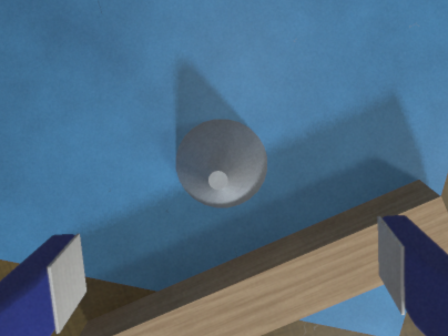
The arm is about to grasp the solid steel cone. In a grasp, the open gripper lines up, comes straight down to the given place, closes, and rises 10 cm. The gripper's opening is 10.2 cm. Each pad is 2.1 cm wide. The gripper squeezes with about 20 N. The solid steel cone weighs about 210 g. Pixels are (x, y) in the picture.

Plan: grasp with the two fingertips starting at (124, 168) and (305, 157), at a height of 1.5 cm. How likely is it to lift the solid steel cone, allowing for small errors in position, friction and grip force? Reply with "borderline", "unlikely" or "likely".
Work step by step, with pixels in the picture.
Way in: clear.
The fingers overlap it by 1.3 cm from their tips.
They meet a corner or a slope.
That's too steep for friction to hold.
Answer: unlikely
